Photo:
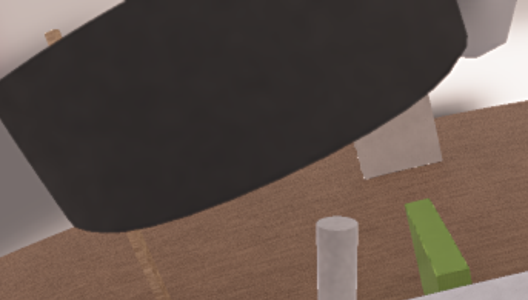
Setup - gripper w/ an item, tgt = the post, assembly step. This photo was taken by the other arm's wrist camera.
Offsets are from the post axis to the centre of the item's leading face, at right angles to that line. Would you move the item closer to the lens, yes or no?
No
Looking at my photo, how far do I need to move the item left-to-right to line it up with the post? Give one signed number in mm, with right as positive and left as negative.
+7 mm
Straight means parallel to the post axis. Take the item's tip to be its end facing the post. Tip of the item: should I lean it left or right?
Left.
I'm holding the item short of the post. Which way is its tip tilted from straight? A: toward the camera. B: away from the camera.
B
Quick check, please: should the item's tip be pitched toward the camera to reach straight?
Yes
